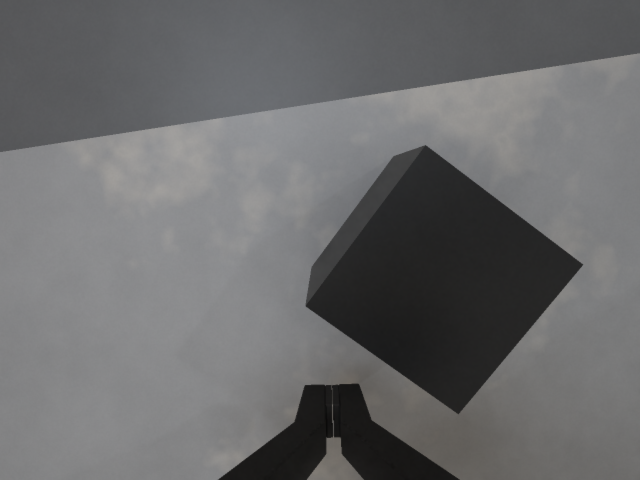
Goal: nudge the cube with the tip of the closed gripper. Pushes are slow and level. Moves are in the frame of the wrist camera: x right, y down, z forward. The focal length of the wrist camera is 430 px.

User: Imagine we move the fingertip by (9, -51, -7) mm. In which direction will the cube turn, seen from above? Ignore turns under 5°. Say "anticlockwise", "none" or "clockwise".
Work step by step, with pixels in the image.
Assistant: The push goes from (332, 399) to (358, 258).
In the image, it goes mostly up.
The center of mass is at (421, 266). Projected to the push's height, it's at (430, 274).
The push's line passes left of the center of mass.
Pushing up, left of the center of mass, turns it clockwise.
Answer: clockwise
